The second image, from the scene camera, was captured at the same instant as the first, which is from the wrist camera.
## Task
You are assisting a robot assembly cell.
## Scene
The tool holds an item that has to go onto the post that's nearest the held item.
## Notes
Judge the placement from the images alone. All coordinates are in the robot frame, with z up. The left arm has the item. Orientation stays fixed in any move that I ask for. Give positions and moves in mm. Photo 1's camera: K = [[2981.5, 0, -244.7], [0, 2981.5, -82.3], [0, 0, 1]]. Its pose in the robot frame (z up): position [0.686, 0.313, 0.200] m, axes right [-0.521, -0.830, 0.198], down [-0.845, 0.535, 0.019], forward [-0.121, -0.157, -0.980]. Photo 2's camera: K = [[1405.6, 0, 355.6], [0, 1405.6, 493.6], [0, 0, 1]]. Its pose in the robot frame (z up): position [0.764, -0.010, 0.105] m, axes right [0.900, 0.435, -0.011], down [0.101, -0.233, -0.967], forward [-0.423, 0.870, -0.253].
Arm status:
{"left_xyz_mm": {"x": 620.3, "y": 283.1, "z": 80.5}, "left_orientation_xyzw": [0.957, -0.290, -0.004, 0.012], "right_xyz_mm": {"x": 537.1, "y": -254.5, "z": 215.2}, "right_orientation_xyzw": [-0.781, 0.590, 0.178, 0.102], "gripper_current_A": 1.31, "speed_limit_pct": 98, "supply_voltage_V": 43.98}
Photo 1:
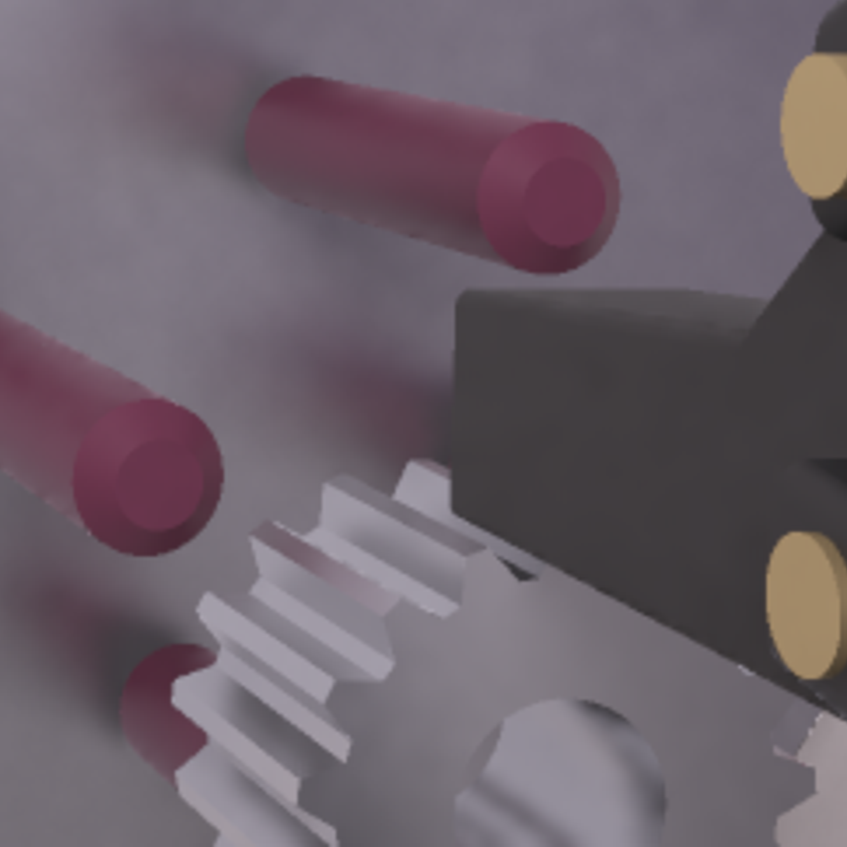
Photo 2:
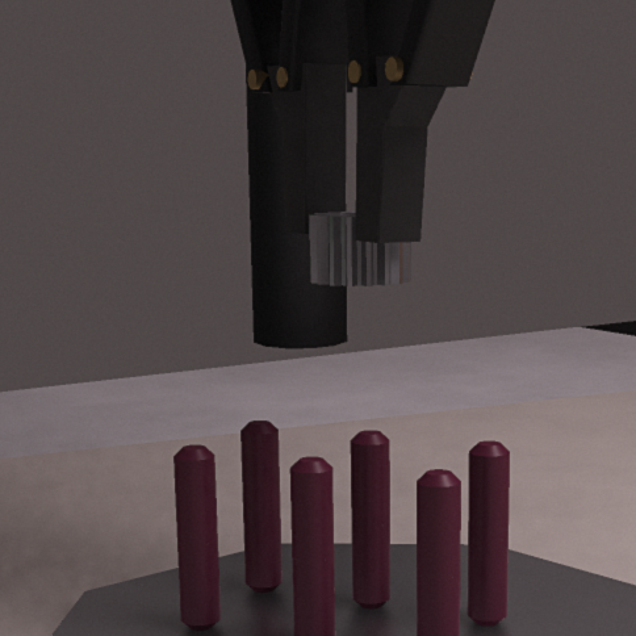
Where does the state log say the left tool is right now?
{"x": 620.3, "y": 283.1, "z": 80.5}

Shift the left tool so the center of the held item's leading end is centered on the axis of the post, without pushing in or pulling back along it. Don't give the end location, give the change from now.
{"x": 2.8, "y": -1.7, "z": 0.0}

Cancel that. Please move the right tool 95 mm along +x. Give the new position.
{"x": 632.1, "y": -254.5, "z": 215.2}
